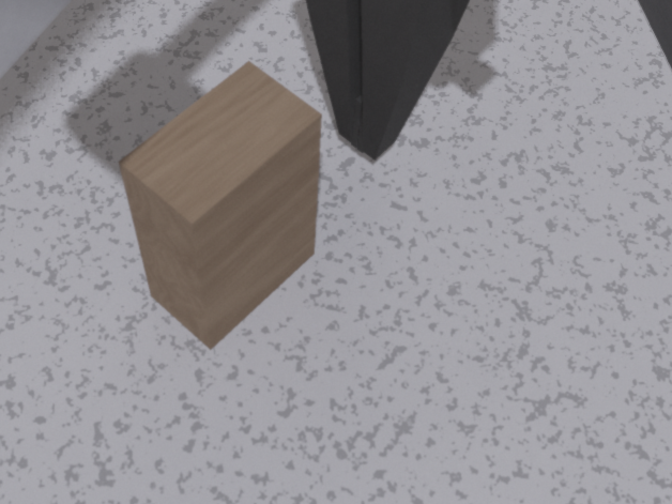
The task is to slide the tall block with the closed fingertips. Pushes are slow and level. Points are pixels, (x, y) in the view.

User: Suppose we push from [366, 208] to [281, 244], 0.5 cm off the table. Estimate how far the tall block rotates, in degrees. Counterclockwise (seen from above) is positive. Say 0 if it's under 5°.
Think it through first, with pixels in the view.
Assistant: In the view, it goes mostly left.
The center of mass is at [228, 213]. Projected to the push's height, it's at [233, 265].
The push's line passes through the center of mass.
Pushing left, through the center of mass, slides it with almost no turn.
Answer: 0
